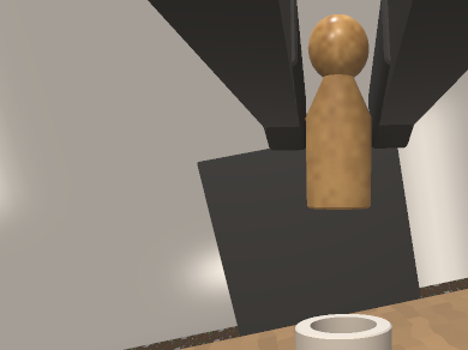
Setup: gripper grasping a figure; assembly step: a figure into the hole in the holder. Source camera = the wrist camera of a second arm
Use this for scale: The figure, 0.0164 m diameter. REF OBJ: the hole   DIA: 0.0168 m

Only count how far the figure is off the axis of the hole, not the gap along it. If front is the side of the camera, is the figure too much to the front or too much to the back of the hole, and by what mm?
Too much to the back, 10.1 mm.

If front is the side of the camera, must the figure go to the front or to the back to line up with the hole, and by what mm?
To the front, 10.1 mm.

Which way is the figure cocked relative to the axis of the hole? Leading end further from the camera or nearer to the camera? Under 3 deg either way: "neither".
neither
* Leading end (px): (338, 207)
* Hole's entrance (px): (343, 324)
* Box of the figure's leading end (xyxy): [309, 206, 368, 209]
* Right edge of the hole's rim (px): (376, 323)
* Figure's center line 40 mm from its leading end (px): (338, 37)
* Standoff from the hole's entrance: 28.5 mm
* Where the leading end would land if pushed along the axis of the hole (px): (341, 315)
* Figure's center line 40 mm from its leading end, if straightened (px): (334, 39)
